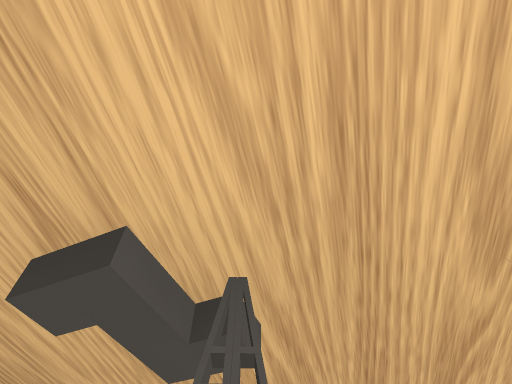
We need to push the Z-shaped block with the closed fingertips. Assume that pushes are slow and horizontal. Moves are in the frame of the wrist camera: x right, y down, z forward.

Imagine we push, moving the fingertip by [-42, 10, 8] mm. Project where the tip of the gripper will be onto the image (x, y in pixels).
[125, 301]

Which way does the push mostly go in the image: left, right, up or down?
left

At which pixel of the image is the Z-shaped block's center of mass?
[149, 313]

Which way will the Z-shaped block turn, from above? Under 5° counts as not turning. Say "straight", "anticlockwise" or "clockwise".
anticlockwise
